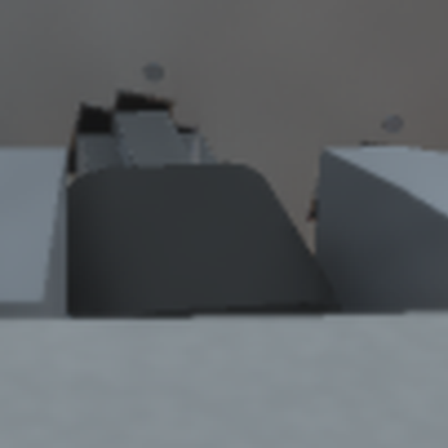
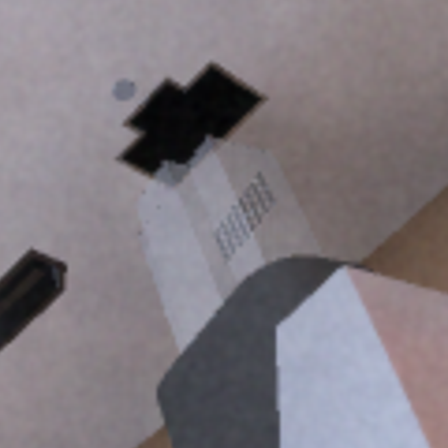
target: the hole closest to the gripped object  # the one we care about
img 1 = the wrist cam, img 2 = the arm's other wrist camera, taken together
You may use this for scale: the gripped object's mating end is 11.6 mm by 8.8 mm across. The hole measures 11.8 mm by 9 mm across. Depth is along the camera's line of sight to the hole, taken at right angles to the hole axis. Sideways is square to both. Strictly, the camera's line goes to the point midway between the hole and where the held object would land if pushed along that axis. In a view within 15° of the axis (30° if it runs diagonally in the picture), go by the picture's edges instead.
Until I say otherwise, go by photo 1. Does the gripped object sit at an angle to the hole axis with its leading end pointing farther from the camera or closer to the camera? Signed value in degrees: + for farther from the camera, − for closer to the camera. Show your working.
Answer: If it were straight, the gripped object would be seen about 22° from end-on
It's seen about 23° from end-on
Its tail end leans 23 - 22 = 1° farther from the camera, so its leading end points closer to the camera
=> -1
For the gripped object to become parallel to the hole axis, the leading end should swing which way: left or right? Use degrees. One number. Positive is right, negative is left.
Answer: -3
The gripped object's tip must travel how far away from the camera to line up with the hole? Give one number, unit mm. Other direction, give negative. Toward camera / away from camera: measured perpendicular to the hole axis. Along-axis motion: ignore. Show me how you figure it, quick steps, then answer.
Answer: Photo 1: leading end at (138, 165), hole at (131, 150)
Photo 2: leading end at (203, 192), hole at (191, 128)
Let g be the gap along the axis, d the offset away from photo 1's camera, and s the offset to the right in photo 1
s ≈ -0.1 mm
In photo 1 it looks 1.6 mm out along the axis: 0.37 g + 0.93 d = 1.6
In photo 2 it looks 5.1 mm out along the axis: 0.7 g + 0.26 d - 0.67 s = 5.1
Solving: g = 7.7 mm, d = -1.3 mm
=> 1.3
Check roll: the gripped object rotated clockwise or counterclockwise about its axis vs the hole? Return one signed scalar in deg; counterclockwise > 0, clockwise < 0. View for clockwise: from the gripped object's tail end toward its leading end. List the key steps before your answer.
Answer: Across its leading end, its midline runs from (78, 167) to (198, 163)
Matched to the hole, that would run from (80, 153) to (196, 177)
So it's rolled about 14° counterclockwise
=> 14
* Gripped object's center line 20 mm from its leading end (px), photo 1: (175, 255)
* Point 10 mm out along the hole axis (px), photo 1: (150, 185)
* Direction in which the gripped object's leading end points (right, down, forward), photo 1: [-0.09, -0.30, 0.95]
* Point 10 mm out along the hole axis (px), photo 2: (228, 206)
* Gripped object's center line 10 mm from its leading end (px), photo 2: (242, 284)
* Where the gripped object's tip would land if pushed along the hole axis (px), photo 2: (176, 131)
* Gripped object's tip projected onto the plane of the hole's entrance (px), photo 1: (124, 139)
